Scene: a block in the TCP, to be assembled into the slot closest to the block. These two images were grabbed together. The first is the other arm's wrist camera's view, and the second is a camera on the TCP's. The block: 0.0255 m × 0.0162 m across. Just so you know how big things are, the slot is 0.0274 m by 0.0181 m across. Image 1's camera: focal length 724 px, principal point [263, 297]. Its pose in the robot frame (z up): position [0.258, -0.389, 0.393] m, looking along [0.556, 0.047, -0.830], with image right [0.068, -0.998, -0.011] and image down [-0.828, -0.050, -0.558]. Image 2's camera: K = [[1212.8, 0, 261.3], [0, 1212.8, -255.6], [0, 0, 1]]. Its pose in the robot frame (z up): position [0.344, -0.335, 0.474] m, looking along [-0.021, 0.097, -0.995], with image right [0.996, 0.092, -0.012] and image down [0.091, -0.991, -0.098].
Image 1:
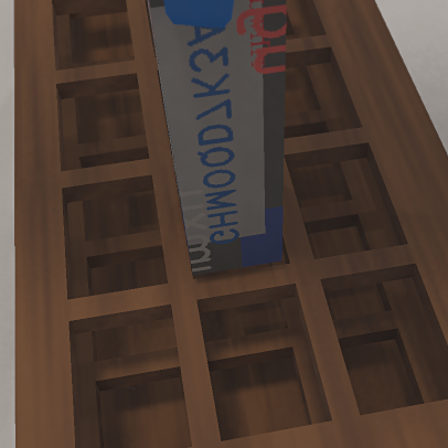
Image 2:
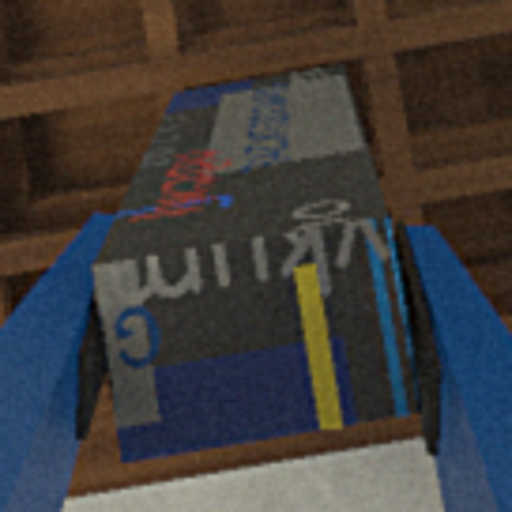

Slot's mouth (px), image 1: [229, 215]
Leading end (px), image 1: [226, 215]
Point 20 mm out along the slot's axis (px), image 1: [223, 138]
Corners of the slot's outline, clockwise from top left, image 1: [174, 171], [261, 158], [290, 263], [193, 279]
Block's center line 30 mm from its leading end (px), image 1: [215, 89]
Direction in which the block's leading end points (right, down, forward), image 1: [0.01, 0.55, 0.83]
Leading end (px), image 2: [268, 133]
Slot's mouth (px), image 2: [284, 132]
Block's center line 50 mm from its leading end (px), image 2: [262, 235]
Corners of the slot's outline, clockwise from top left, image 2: [185, 87], [363, 56], [384, 177], [204, 208]
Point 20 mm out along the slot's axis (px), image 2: [285, 164]
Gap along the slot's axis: 2.8 mm
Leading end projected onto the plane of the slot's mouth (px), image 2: [268, 128]
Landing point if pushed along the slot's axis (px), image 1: [227, 224]
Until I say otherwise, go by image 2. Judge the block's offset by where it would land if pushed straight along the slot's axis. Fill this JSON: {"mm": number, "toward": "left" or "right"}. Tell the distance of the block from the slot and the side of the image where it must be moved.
{"mm": 2.5, "toward": "right"}
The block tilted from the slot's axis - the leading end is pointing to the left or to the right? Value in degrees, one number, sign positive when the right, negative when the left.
0
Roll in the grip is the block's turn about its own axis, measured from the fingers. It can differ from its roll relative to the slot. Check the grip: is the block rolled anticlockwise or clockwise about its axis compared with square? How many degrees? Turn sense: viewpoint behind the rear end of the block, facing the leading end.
Anticlockwise, 12 degrees
